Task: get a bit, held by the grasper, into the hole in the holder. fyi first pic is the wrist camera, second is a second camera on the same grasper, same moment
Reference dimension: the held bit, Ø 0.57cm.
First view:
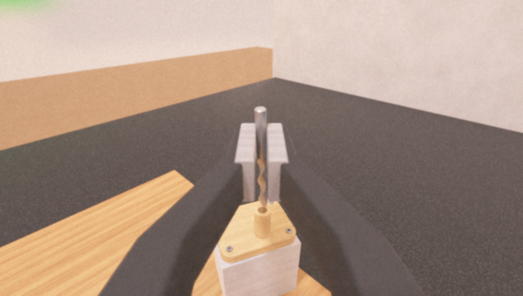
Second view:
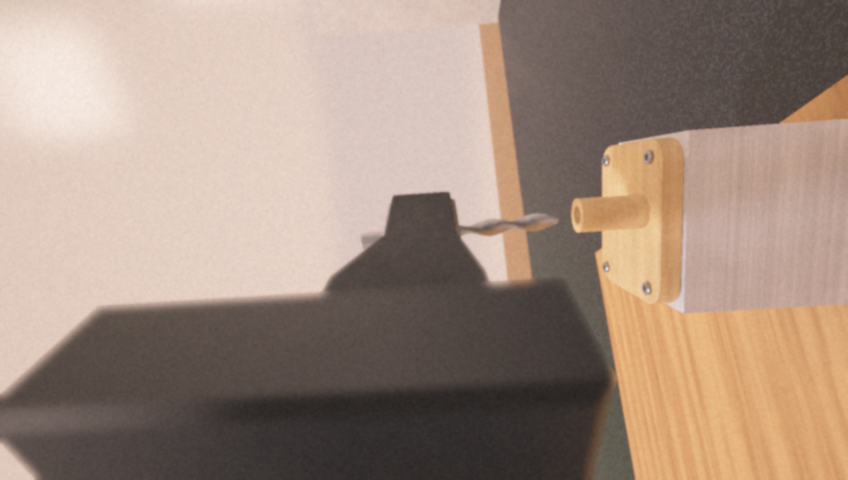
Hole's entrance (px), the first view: [262, 210]
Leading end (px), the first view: [263, 204]
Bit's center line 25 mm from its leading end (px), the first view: [262, 171]
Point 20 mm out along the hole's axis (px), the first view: [262, 185]
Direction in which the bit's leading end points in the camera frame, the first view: [0.03, 0.85, 0.53]
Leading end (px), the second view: [555, 220]
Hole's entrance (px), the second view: [577, 215]
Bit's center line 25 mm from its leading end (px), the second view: [478, 228]
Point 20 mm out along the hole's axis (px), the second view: [516, 219]
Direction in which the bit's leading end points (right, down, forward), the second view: [0.99, -0.11, -0.01]
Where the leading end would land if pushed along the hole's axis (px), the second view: [580, 218]
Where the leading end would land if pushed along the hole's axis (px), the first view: [263, 213]
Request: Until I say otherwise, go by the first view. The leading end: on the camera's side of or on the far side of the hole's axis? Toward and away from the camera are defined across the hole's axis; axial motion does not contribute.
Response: Camera's side
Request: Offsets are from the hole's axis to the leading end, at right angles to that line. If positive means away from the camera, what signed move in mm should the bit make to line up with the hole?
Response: +3.2 mm
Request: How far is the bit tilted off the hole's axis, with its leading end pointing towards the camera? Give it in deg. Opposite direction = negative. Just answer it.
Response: -2
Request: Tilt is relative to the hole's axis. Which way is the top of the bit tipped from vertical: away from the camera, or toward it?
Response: toward
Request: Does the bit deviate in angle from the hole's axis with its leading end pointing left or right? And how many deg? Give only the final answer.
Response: 2 deg right
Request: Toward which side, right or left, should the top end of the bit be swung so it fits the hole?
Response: right
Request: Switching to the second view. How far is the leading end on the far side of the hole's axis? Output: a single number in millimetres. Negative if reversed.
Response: -3.1
